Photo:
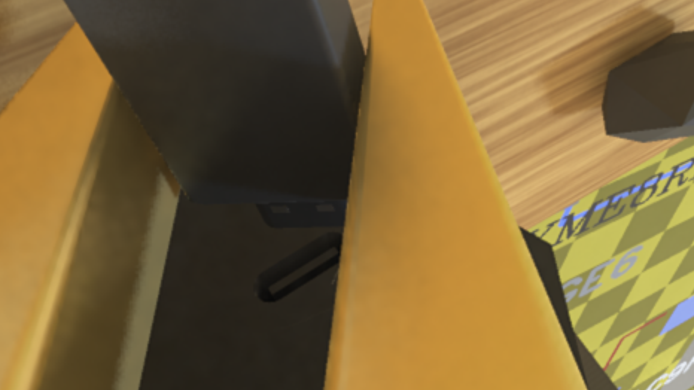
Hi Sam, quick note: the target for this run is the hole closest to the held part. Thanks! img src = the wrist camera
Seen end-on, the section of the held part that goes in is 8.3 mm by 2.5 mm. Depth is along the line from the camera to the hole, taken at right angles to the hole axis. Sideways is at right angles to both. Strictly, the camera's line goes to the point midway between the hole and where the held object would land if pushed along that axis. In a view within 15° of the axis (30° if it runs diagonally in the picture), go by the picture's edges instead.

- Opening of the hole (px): (301, 266)
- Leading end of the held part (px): (314, 215)
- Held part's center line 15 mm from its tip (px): (266, 112)
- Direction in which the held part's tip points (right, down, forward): [0.05, 0.62, 0.78]
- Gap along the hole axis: 0.008 m
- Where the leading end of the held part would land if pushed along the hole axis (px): (330, 254)

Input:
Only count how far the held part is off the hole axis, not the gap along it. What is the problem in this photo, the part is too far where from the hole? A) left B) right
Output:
B

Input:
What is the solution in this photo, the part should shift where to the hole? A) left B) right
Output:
A

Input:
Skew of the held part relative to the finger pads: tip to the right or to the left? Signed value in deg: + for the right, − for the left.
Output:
3

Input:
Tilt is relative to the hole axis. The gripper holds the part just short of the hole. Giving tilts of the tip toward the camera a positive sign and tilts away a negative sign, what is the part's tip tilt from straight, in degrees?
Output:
+4°

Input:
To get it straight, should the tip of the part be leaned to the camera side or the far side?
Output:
Lean it 4° to the far side.

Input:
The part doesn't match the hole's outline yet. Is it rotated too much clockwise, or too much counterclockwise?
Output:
It's rotated too much clockwise.

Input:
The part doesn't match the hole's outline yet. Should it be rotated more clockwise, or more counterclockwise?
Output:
It should be rotated more counterclockwise.
